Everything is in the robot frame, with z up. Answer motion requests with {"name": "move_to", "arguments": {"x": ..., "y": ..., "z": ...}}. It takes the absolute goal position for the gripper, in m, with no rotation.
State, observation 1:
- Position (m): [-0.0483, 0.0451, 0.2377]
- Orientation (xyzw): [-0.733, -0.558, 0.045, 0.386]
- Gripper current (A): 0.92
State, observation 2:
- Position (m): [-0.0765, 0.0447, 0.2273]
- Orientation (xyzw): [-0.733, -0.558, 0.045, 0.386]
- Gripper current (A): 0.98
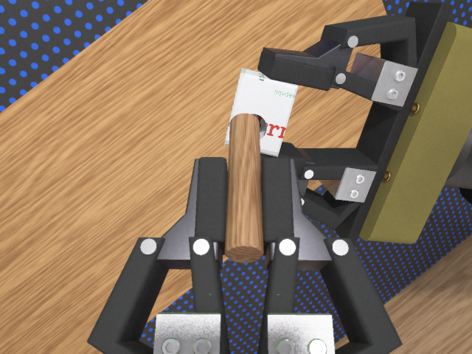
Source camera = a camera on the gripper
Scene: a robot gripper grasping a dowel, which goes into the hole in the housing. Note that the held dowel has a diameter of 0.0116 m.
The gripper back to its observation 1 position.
{"name": "move_to", "arguments": {"x": -0.0483, "y": 0.0451, "z": 0.2377}}
